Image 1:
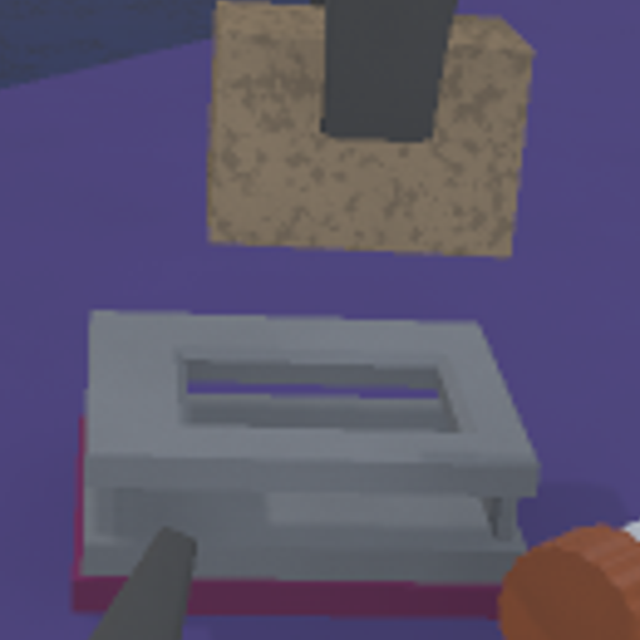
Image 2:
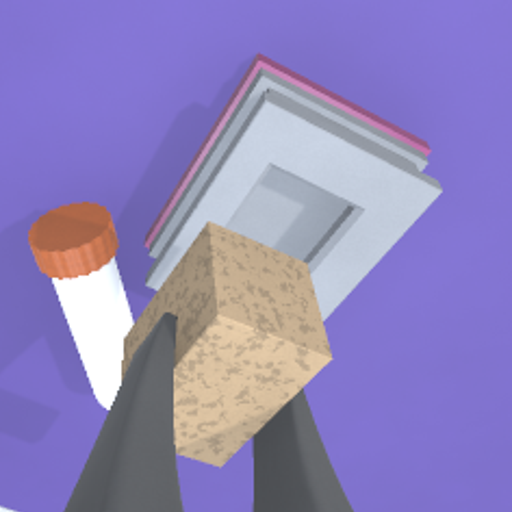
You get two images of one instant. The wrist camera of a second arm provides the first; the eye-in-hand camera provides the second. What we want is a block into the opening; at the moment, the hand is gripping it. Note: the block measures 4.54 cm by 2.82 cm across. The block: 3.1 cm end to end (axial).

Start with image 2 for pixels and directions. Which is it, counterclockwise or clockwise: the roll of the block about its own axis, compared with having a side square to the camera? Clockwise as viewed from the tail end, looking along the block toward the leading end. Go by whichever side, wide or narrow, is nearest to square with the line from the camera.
Clockwise
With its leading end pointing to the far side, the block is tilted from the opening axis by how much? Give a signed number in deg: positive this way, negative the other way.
-3
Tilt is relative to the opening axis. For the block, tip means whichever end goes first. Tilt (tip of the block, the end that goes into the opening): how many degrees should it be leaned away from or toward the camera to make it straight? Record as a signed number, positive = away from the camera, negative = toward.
3°
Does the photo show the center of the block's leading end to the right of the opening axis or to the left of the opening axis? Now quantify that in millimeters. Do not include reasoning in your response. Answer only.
Left, 18 mm
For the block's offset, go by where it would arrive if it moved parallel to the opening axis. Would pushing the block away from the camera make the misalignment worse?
No
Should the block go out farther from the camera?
Yes
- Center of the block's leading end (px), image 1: (352, 226)
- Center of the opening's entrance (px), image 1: (320, 387)
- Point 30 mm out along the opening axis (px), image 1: (334, 226)
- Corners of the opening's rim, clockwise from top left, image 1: (186, 349), (438, 357), (464, 427), (191, 420)
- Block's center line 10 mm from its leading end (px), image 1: (357, 163)
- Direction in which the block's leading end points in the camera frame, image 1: [-0.07, 0.93, 0.36]
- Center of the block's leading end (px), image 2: (210, 302)
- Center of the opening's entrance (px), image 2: (271, 247)
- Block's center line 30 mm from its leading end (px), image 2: (219, 395)
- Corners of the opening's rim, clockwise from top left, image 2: (271, 170), (356, 211), (271, 312), (194, 279)
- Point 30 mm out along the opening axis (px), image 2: (278, 312)
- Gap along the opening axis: 38 mm
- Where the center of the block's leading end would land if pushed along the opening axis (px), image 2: (211, 219)
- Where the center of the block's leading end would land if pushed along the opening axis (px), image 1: (333, 442)
